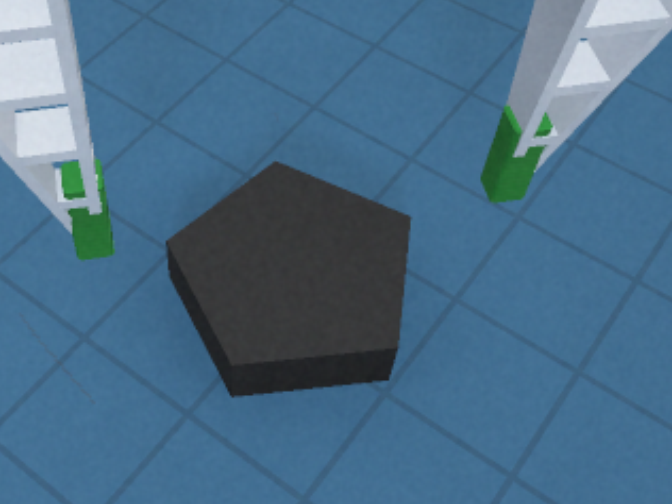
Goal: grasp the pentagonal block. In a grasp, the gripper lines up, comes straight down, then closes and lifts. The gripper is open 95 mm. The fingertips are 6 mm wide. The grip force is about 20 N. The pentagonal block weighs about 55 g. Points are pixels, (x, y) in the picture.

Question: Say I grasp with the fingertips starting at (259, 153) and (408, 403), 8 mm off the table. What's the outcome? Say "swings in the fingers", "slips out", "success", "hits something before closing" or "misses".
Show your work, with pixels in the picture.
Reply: Way in: clear.
The fingers overlap it by 11 mm from their tips.
Width at the pads: 70 mm
Once gripped, the pads press on it head-on.
Weight: about 55 g
Center of mass: (294, 279), 12 mm horizontally from the middle of where it's gripped
The pads can hold that.
Answer: success
